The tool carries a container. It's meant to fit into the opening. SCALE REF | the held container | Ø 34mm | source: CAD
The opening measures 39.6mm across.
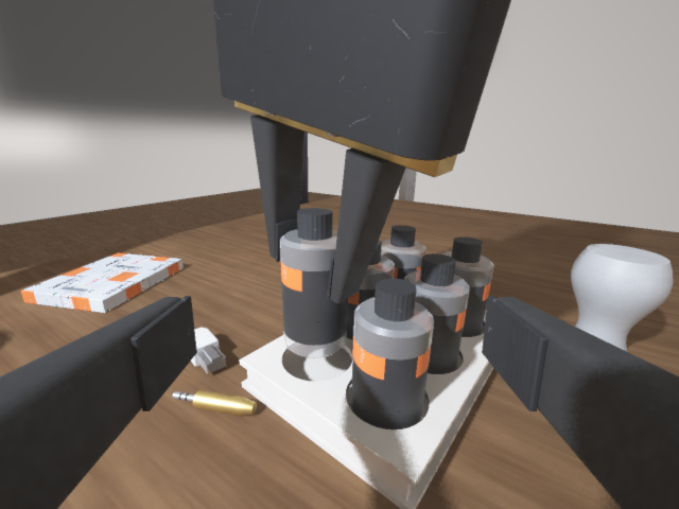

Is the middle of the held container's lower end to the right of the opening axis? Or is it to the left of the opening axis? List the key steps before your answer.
Lower end at [315, 341], opening at [317, 356]
Gap along the axis ≈ 9.9 mm
Pushed straight in, it lands at [315, 356]
Its miss has a component of 1.7 px to the left
Scale that way ≈ 1.79 px/mm
Offset = 1.7 / 1.79 = 0.9 mm
Answer: Left
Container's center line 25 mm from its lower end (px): [315, 300]
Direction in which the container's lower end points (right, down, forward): [-0.02, 0.94, 0.33]
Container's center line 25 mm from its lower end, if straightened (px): [315, 300]
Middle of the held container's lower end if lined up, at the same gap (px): [317, 341]
